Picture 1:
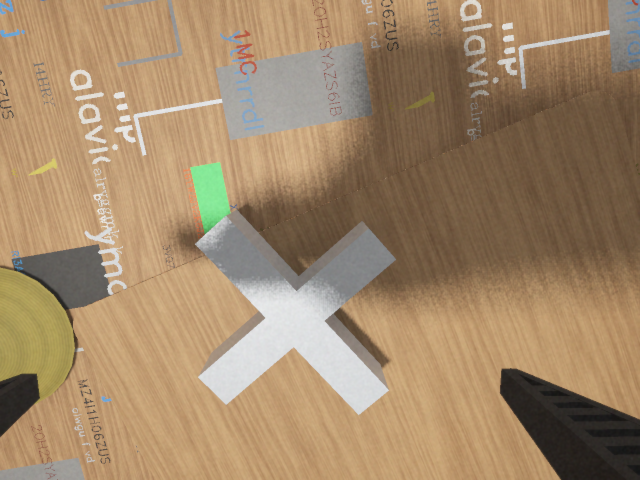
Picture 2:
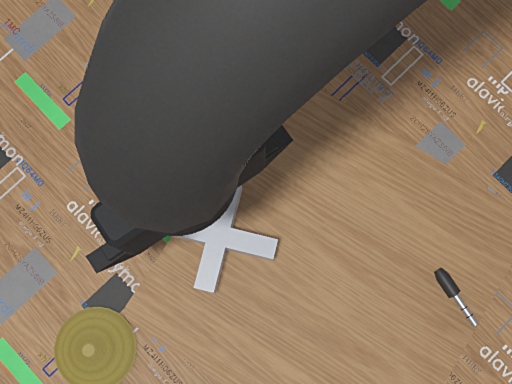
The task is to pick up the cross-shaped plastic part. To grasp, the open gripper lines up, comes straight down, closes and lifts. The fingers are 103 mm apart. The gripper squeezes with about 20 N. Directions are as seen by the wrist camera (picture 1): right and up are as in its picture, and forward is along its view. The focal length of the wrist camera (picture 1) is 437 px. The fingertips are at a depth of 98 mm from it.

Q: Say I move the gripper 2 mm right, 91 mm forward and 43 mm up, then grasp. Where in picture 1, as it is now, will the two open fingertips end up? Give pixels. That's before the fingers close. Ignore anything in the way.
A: (178, 215) and (418, 213)

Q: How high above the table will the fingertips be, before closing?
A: 4 mm

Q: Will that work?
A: No.

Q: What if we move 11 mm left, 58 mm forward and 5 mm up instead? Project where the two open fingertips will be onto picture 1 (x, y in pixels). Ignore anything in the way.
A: (112, 317) and (403, 314)

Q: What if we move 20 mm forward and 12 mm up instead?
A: (87, 317) and (469, 314)
